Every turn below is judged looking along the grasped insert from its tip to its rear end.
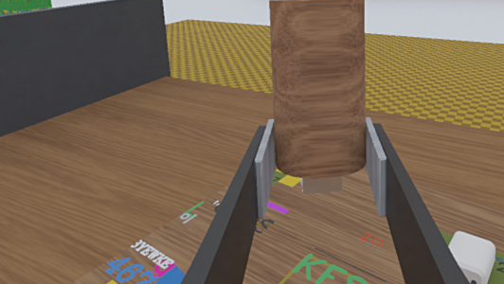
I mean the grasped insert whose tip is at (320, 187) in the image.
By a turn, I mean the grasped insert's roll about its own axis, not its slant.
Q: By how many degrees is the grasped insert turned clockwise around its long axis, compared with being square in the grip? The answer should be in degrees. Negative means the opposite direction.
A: 8

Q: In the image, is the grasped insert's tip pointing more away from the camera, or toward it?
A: Away
